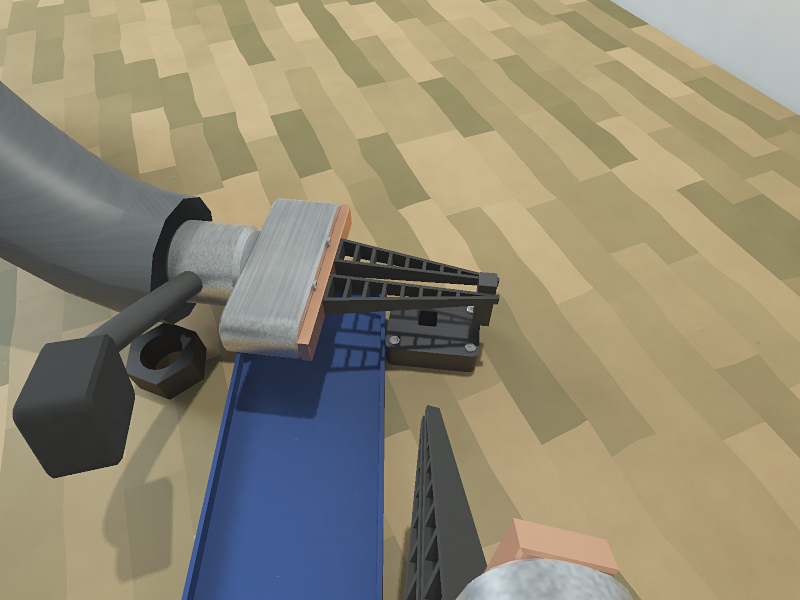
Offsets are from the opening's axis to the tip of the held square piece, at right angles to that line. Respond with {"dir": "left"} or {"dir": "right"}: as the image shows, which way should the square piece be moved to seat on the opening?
{"dir": "left"}
